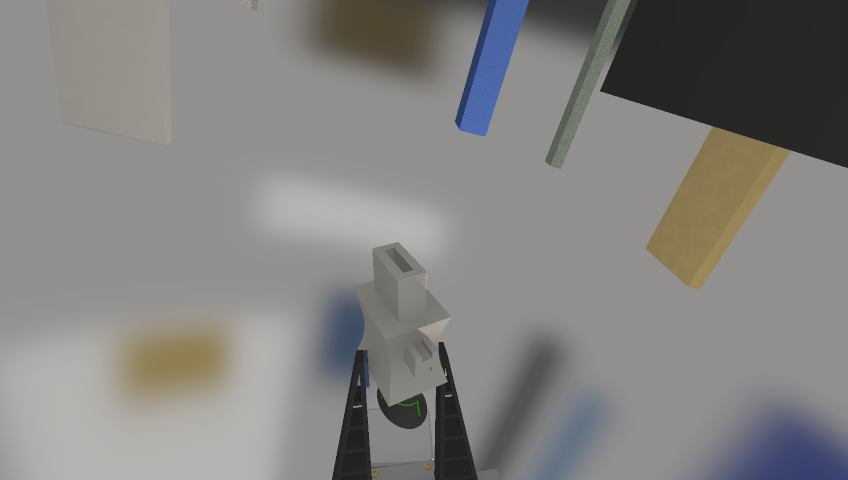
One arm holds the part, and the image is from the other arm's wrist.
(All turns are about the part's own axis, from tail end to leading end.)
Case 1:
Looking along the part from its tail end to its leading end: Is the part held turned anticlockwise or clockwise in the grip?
clockwise

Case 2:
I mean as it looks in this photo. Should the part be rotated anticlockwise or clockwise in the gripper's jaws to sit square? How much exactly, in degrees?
clockwise, 19°

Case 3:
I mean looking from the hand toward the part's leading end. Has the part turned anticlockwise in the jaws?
no

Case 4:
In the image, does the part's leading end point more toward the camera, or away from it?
toward

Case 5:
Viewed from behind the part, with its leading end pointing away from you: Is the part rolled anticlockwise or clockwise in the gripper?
clockwise
